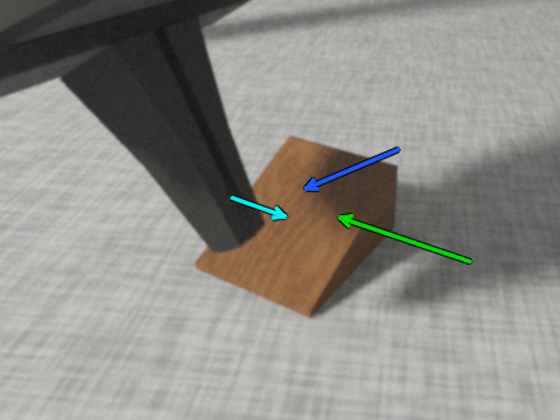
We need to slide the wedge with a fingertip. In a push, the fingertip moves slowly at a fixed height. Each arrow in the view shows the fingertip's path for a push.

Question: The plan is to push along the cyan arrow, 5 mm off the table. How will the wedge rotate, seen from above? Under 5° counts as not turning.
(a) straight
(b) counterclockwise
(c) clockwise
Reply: a

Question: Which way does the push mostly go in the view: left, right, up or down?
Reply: right

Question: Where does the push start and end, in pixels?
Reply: From (232, 197) to (284, 216)
